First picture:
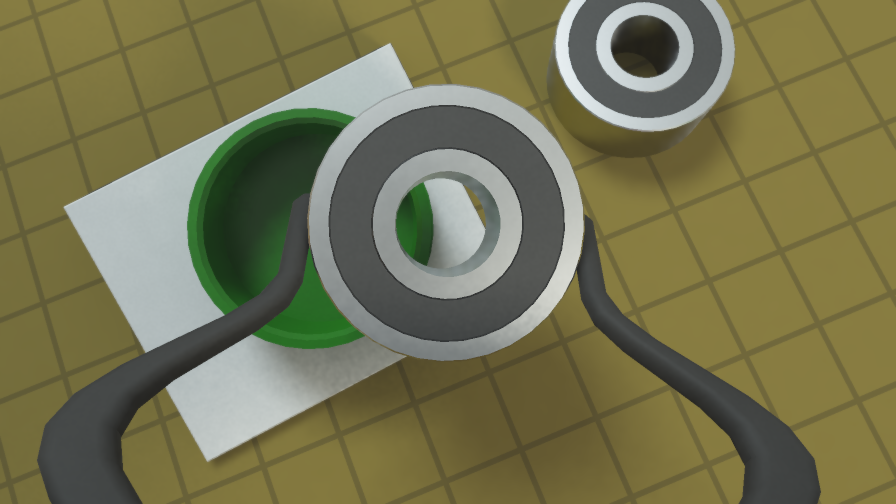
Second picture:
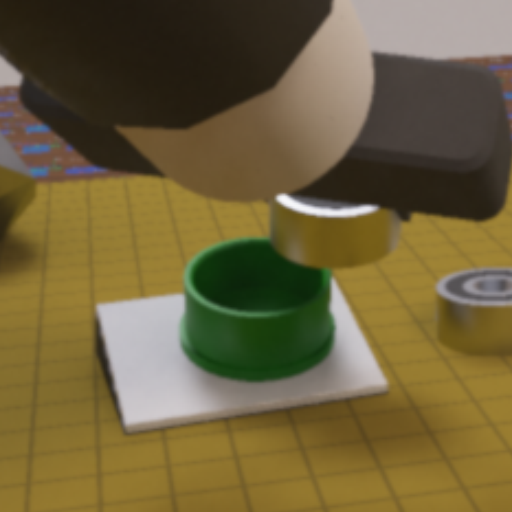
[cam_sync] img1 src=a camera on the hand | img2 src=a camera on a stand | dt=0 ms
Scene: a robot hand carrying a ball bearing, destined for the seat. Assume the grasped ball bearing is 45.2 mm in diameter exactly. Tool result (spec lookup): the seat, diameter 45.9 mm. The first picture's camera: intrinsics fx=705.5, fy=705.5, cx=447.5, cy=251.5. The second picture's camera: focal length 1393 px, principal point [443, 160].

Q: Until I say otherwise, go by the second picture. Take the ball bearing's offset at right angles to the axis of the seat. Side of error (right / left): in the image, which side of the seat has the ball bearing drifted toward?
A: Right

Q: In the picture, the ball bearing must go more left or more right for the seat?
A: More left

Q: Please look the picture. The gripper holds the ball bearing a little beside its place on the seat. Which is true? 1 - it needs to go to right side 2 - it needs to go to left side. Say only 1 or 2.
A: 2

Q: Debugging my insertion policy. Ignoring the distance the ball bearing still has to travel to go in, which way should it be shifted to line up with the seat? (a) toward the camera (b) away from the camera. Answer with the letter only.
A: b

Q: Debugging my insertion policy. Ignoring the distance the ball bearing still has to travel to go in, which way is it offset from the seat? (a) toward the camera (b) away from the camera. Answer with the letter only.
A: a
